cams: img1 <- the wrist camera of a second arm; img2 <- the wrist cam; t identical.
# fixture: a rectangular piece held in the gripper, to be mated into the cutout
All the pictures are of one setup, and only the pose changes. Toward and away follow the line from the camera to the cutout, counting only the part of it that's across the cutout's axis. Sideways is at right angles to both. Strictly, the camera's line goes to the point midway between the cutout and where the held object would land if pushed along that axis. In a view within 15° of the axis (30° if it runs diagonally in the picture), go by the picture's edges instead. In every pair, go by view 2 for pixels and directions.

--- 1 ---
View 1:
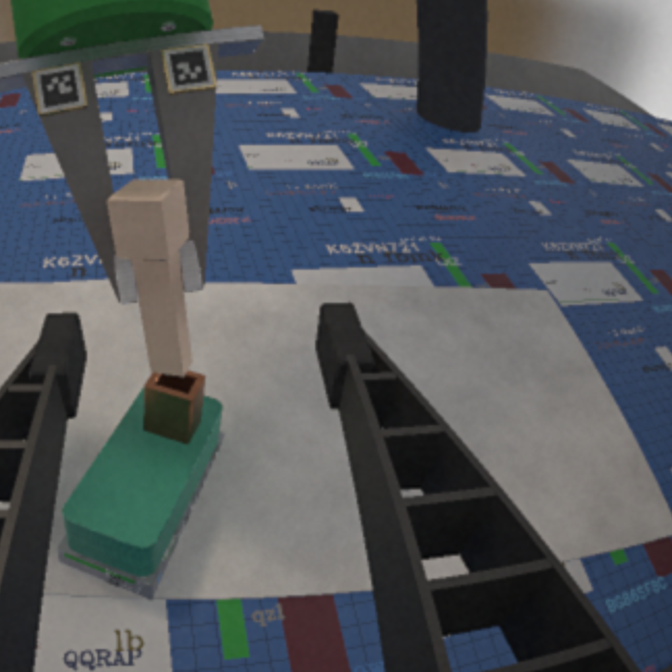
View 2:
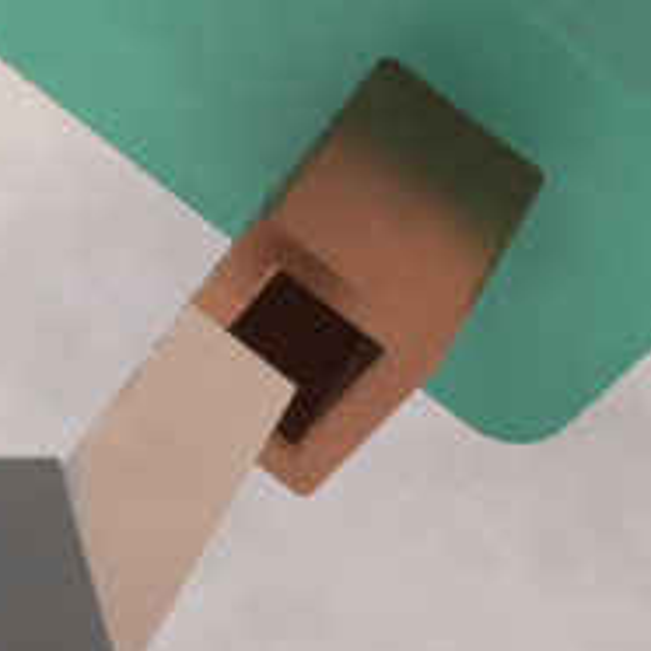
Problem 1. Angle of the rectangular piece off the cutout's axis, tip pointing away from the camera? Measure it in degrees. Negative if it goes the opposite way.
10
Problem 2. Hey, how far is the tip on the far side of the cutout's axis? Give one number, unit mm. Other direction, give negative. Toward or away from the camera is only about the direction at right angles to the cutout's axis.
-1
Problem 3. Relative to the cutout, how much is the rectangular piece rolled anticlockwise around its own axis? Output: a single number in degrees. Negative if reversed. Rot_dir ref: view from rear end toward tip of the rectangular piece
0
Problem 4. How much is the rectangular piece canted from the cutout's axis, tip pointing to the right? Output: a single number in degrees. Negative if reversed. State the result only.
-2
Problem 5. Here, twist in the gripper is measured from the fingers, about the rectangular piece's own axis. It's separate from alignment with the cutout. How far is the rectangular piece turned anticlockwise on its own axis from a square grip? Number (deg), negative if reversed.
-31
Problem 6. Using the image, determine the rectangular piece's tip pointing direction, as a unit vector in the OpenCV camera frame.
[0.40, -0.37, 0.84]
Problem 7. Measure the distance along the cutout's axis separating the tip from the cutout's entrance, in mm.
10 mm

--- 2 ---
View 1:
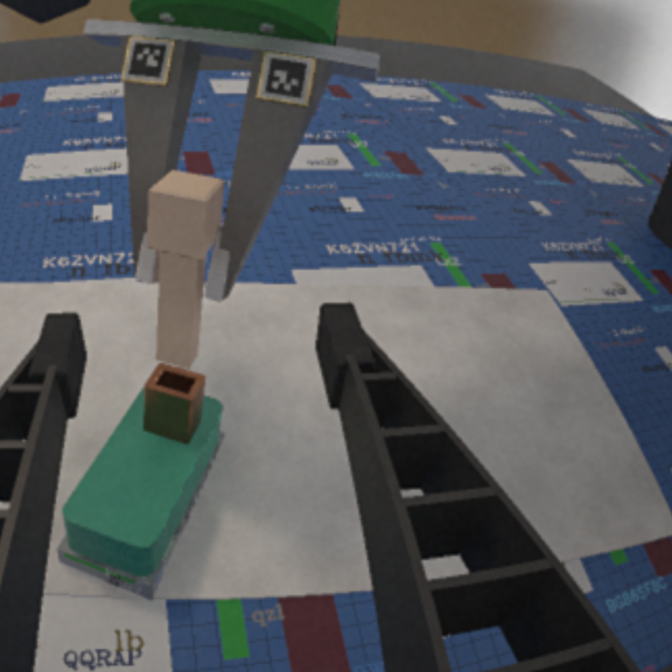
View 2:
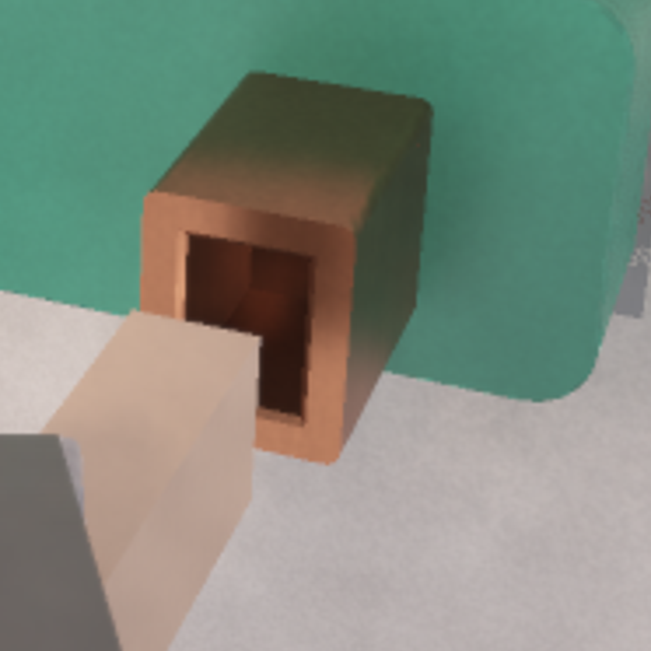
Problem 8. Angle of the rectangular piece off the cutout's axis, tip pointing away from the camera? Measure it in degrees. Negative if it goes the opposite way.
0
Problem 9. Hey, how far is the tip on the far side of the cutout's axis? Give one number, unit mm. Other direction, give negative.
0
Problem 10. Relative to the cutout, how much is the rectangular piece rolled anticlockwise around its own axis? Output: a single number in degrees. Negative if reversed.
0
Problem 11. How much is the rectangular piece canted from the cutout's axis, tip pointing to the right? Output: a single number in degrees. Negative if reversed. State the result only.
0
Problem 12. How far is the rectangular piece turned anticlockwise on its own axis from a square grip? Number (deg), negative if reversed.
0
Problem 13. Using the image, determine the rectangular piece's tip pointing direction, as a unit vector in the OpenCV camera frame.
[0.40, -0.37, 0.84]
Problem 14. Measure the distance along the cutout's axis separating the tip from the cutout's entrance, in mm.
12 mm

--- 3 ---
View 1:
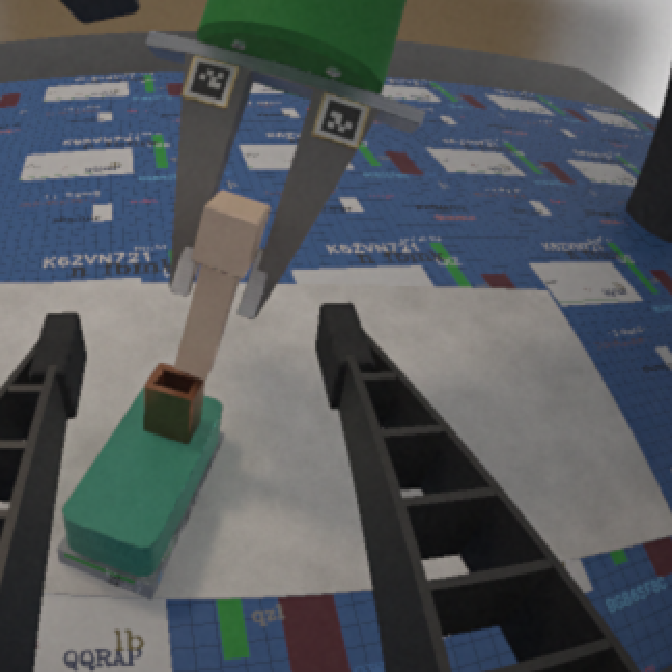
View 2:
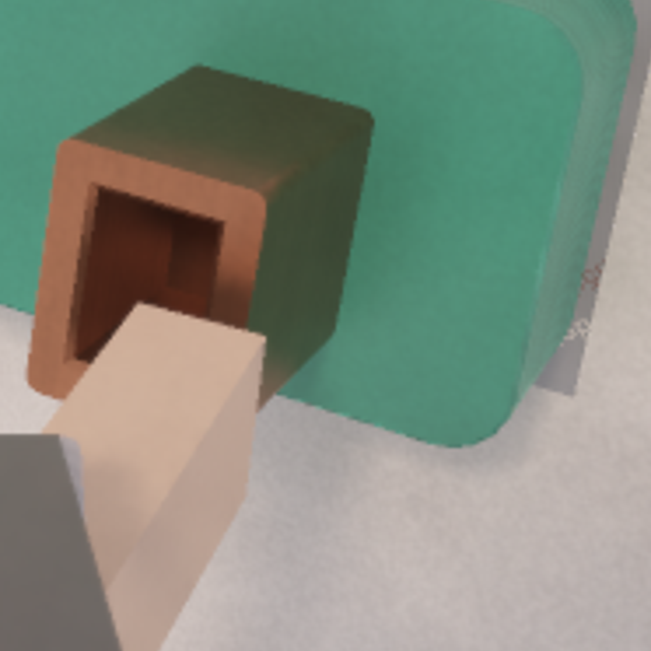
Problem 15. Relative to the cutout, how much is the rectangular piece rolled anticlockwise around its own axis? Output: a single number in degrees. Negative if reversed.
1
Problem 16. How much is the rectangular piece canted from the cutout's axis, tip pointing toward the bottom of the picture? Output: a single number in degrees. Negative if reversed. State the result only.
-8
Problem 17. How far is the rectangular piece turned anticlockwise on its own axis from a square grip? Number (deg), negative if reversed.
-3
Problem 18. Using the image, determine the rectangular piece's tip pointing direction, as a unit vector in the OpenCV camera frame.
[0.40, -0.37, 0.84]
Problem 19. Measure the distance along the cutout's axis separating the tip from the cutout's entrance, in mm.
4 mm

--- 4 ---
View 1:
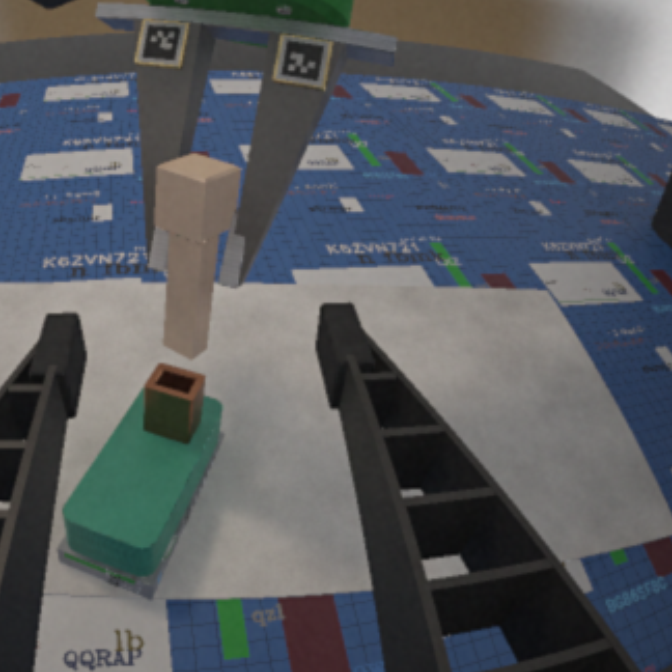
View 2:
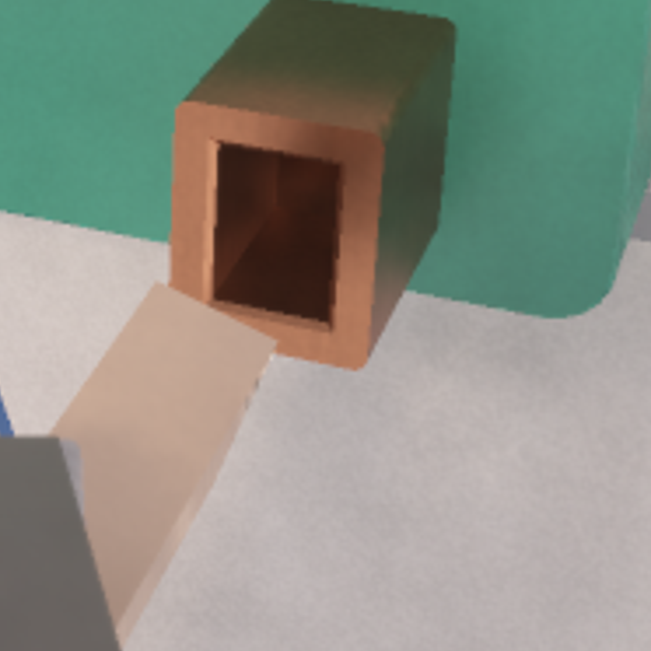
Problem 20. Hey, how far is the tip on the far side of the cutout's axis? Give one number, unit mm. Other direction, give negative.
3
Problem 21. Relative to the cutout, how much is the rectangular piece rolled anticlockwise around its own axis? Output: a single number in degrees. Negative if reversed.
-18
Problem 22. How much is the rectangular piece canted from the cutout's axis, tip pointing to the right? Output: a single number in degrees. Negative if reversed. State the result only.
-1
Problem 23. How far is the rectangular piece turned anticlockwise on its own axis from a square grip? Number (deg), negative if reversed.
-18
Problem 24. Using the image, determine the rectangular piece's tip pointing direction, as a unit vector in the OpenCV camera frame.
[0.38, -0.38, 0.84]
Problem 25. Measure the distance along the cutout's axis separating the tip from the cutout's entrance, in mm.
19 mm

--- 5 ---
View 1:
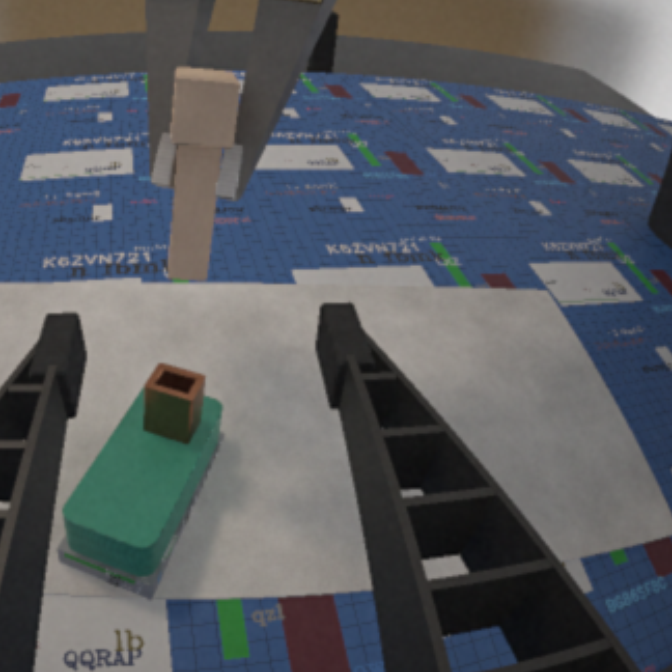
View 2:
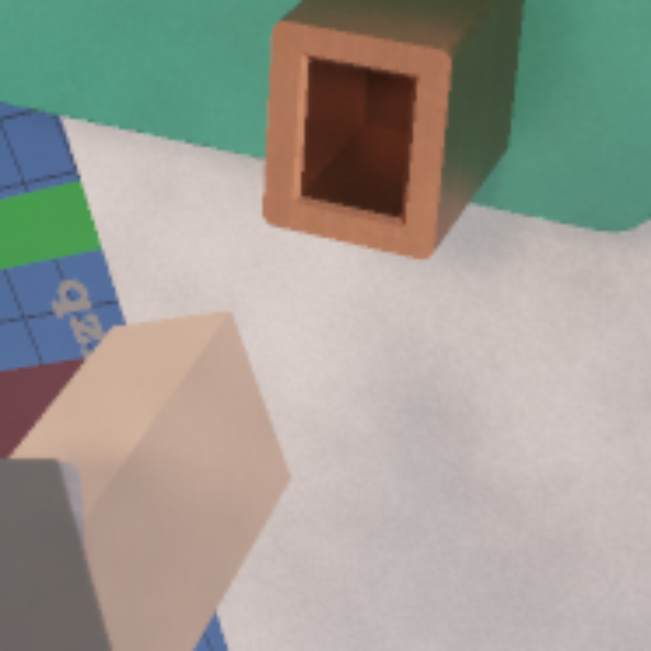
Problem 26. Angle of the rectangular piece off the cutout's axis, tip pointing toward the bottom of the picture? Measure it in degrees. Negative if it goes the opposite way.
-1
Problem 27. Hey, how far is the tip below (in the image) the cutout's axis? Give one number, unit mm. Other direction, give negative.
0
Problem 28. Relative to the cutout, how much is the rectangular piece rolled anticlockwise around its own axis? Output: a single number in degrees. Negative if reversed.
22
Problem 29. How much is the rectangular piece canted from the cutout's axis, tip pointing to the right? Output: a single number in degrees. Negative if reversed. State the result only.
-3
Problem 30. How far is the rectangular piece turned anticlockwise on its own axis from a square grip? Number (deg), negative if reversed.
22
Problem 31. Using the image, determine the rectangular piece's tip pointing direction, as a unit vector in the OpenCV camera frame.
[0.42, -0.38, 0.82]
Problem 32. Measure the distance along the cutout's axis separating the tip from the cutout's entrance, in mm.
47 mm
